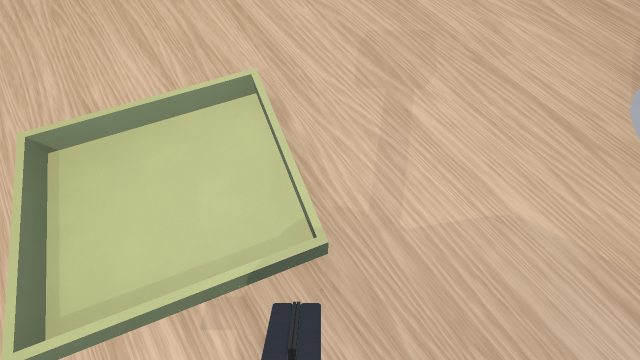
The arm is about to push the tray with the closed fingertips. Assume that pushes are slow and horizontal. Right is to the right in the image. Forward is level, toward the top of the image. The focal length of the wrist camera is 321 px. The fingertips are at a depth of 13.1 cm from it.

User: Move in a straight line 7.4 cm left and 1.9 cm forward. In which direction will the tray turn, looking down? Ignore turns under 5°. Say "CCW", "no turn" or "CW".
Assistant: CW
